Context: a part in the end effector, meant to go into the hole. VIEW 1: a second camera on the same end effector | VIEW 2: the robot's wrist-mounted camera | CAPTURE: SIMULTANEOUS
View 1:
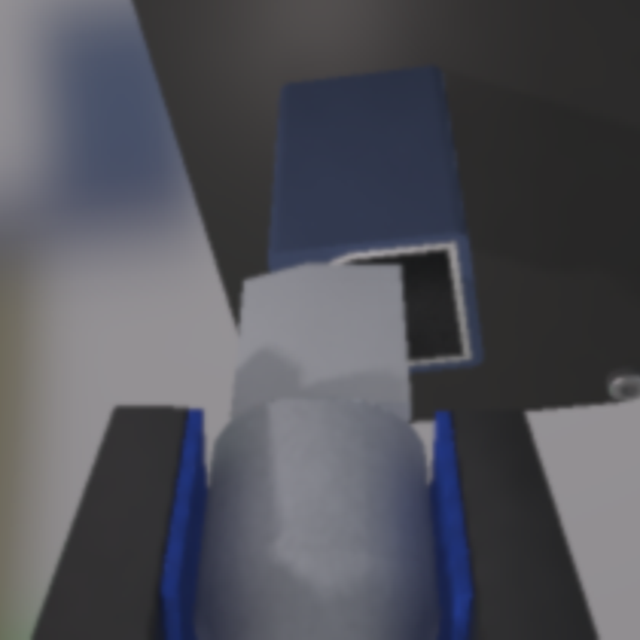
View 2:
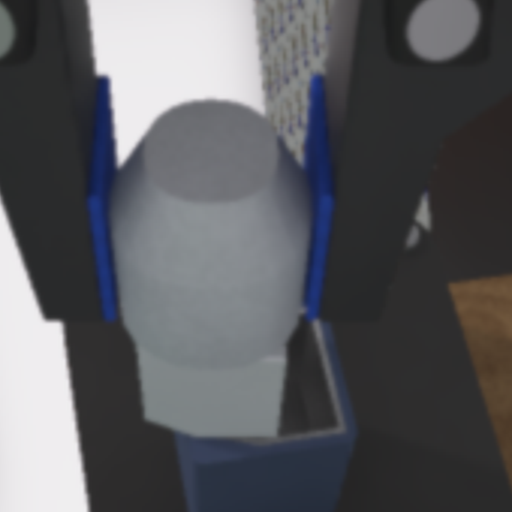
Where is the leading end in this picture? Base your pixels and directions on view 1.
[321, 318]
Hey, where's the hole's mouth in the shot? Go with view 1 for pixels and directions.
[379, 312]
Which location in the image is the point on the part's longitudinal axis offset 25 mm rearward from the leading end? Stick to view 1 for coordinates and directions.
[317, 598]
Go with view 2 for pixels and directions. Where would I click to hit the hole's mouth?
[260, 378]
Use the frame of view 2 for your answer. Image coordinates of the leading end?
[210, 379]
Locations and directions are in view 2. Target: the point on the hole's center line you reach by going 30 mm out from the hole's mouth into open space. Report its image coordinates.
[278, 182]
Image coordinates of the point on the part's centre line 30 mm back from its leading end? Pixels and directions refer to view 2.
[210, 174]
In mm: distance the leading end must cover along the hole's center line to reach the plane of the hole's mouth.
0 mm
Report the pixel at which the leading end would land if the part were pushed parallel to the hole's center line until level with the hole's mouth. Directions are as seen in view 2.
[210, 381]
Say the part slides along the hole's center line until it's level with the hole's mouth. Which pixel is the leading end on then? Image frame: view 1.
[321, 314]
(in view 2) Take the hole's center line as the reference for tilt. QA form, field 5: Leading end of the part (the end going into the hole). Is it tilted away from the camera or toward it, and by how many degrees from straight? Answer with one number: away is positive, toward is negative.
-2°
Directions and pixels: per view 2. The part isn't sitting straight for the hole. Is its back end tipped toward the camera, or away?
Away
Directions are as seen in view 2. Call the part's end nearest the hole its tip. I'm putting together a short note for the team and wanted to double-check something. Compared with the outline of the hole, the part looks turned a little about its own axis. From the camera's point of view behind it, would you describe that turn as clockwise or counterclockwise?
Clockwise
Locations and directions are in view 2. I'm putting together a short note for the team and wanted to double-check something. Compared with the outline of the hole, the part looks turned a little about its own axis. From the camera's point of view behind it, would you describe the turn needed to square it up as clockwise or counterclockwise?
Counterclockwise
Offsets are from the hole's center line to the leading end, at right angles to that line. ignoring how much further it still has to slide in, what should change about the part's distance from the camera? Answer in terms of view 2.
make it farther
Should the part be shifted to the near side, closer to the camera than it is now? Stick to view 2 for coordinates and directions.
No
